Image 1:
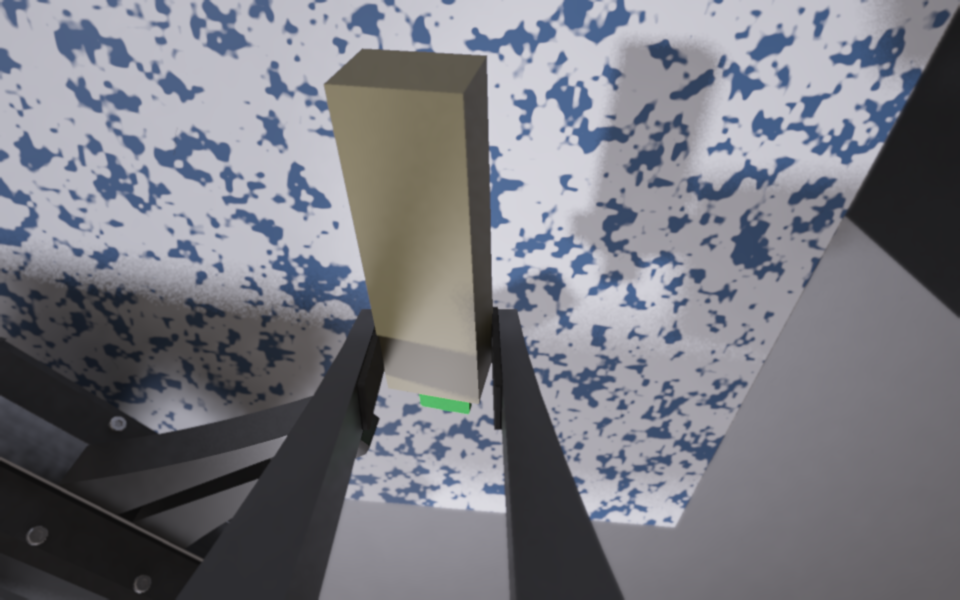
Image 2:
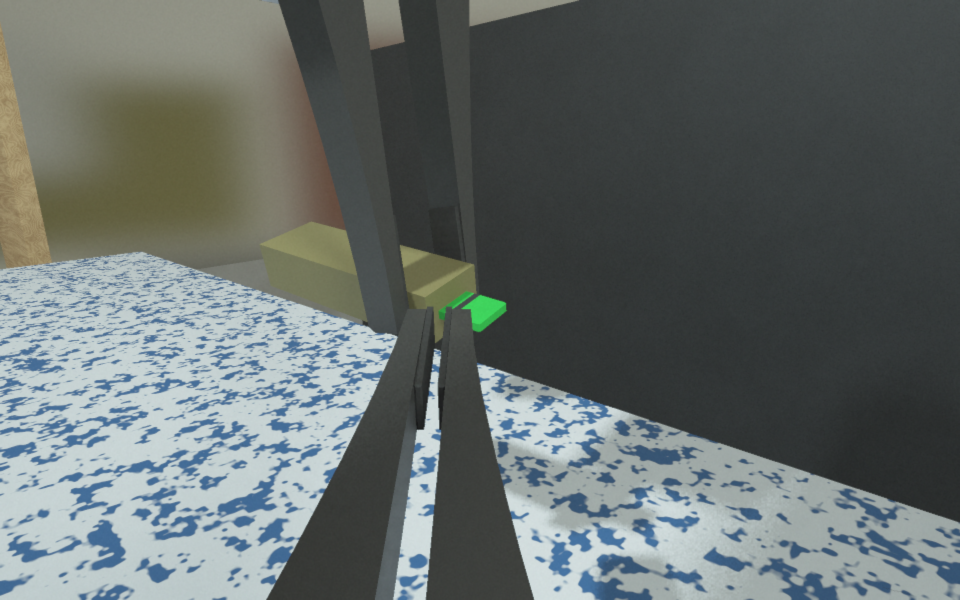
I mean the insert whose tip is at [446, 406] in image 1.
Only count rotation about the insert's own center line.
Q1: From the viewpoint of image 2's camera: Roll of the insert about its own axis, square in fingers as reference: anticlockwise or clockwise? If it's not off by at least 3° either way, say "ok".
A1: Anticlockwise
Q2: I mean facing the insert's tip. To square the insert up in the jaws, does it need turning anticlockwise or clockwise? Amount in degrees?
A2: 14° clockwise
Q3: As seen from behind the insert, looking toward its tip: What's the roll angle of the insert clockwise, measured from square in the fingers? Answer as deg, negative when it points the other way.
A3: 14
